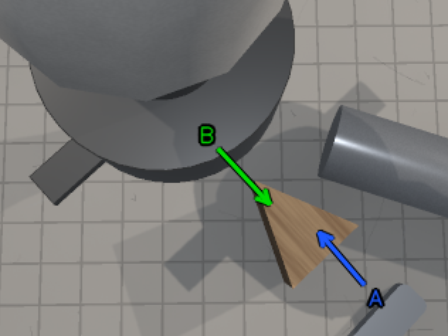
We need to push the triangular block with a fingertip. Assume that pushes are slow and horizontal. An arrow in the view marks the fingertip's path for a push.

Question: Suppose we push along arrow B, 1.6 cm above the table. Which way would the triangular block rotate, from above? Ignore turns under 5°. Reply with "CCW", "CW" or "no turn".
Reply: no turn
